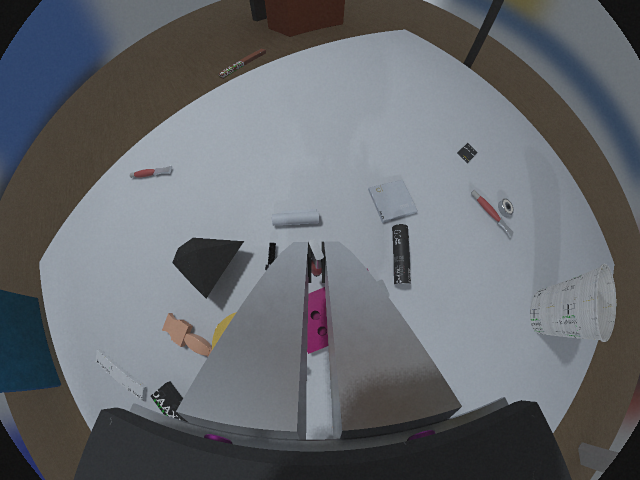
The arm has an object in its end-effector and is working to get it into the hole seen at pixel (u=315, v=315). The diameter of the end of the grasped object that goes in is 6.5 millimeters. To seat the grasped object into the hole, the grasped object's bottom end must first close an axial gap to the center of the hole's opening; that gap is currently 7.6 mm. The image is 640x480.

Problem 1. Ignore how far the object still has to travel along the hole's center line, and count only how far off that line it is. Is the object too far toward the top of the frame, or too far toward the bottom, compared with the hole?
Too far toward the top
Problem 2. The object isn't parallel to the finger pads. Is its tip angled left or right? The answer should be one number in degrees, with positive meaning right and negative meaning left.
0
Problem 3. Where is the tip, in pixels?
(316, 272)
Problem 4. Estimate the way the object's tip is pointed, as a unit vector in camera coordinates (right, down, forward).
[-0.01, 0.29, 0.96]
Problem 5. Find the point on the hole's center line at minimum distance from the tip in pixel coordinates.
(315, 315)
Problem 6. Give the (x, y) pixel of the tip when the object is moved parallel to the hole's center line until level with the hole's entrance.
(316, 273)
